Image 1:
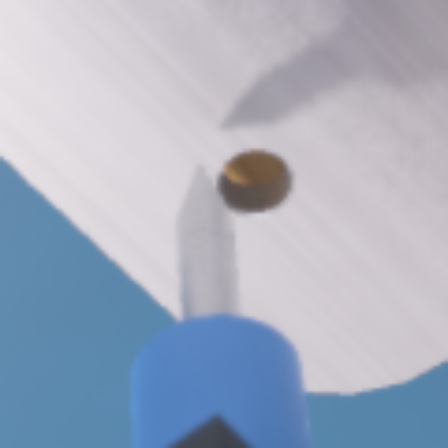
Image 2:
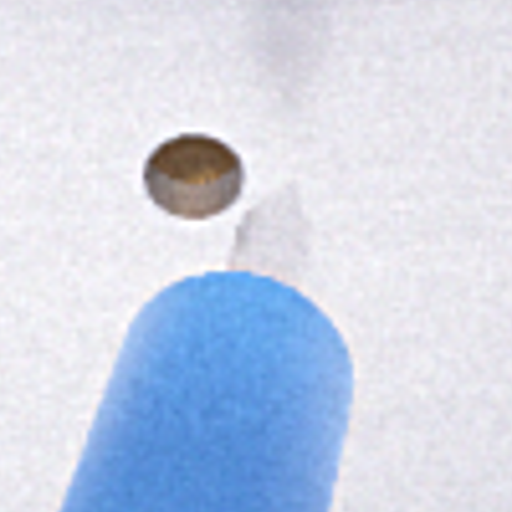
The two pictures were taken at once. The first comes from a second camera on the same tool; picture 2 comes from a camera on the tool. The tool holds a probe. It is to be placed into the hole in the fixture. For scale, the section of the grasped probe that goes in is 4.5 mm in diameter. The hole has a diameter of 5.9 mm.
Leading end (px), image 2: (290, 187)
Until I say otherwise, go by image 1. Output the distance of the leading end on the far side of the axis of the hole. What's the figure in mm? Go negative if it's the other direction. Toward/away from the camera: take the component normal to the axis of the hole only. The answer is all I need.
-3.9
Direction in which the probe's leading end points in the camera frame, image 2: [0.21, -0.39, 0.90]
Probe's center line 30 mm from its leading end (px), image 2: (217, 440)
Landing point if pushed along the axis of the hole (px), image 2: (289, 158)
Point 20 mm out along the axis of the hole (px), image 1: (269, 321)
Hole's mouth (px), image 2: (193, 180)
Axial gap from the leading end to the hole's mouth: 3.5 mm
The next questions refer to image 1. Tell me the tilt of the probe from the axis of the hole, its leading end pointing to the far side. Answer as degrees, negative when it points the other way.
-9
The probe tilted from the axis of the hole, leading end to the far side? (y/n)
No
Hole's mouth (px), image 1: (255, 184)
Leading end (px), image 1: (199, 168)
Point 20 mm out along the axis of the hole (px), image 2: (190, 360)
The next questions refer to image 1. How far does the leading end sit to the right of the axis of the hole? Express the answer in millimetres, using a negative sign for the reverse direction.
-4.4
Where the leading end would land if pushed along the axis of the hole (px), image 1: (198, 146)
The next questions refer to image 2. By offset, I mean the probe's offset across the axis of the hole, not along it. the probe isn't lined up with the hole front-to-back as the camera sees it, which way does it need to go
back, away from the camera
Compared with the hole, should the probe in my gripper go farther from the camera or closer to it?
It should go farther from the camera.
